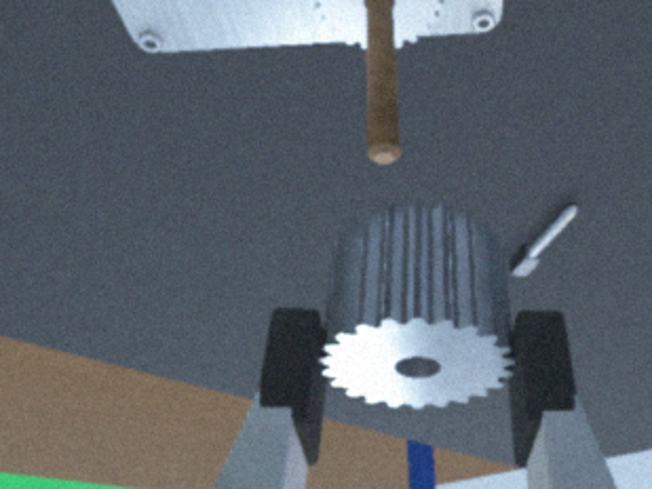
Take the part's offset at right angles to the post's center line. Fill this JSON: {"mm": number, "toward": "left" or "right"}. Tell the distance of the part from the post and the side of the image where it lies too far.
{"mm": 5.4, "toward": "right"}
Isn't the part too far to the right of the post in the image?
Yes
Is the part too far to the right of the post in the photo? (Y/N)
Y
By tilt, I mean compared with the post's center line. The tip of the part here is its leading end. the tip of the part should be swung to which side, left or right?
left
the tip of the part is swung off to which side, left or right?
right
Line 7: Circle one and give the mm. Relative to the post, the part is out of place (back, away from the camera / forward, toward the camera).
Back, away from the camera, 2.3 mm
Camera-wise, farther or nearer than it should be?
Farther
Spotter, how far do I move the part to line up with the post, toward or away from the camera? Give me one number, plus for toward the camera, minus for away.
+2.3 mm
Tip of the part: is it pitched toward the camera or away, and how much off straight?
Away, 8°
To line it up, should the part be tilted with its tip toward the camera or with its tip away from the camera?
Tilt it 8° with its tip toward the camera.
